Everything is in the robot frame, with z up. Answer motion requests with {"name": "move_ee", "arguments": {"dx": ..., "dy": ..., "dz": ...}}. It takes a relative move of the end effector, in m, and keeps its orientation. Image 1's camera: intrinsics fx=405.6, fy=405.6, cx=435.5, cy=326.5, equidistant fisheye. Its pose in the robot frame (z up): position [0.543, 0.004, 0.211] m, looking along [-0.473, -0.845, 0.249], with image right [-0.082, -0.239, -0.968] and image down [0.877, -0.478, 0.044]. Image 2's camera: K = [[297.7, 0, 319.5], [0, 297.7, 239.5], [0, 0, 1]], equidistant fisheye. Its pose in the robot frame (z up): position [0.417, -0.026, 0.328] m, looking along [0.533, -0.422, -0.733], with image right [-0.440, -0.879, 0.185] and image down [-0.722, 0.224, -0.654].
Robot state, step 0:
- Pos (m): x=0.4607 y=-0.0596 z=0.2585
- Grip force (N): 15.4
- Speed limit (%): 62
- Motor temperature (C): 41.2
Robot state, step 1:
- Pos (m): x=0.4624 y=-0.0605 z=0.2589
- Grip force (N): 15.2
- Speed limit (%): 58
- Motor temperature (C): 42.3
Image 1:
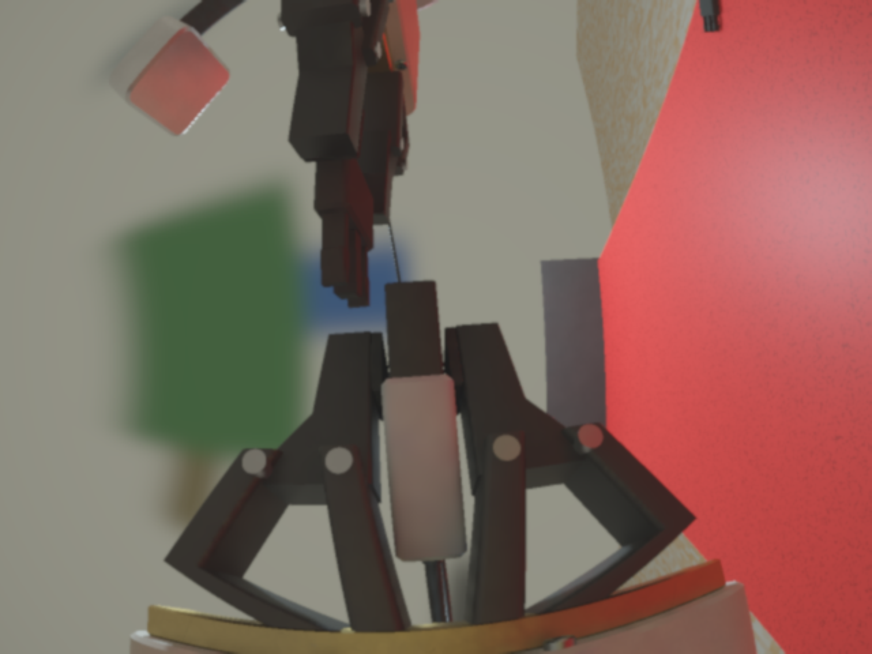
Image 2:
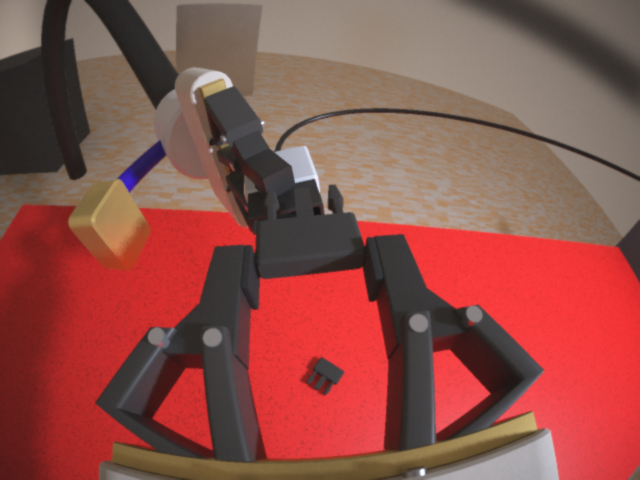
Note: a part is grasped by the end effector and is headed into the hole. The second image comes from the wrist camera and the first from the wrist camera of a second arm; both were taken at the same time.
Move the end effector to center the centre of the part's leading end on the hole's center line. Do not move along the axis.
{"name": "move_ee", "arguments": {"dx": -0.0008, "dy": 0.0035, "dz": -0.0174}}

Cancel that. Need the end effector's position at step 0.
x=0.4607 y=-0.0596 z=0.2585

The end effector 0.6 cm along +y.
{"name": "move_ee", "arguments": {"dx": 0.0000, "dy": 0.0060, "dz": 0.0000}}
